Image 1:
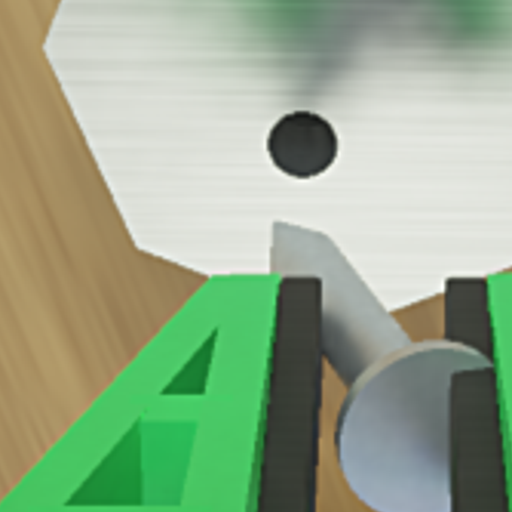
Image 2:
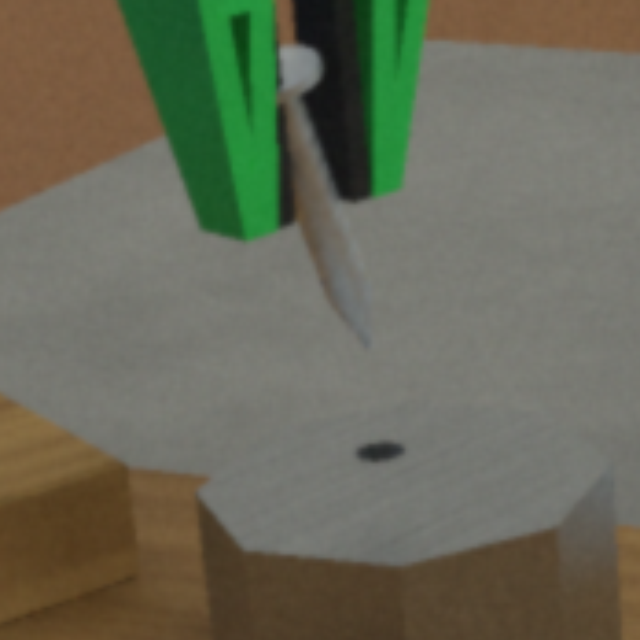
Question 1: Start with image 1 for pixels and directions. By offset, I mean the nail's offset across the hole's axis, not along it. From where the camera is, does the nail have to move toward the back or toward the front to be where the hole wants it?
front

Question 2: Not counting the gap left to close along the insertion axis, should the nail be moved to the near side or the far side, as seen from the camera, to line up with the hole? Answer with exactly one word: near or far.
near

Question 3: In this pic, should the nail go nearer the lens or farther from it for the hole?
Nearer

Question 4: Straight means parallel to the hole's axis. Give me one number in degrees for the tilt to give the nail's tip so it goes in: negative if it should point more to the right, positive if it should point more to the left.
-17°

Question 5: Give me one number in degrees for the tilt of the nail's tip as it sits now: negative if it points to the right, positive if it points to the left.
+17°

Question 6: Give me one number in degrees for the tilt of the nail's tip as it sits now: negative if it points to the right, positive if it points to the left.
+17°

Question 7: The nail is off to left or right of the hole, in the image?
Left

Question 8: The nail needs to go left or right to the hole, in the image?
Right

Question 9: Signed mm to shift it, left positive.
-1.1 mm
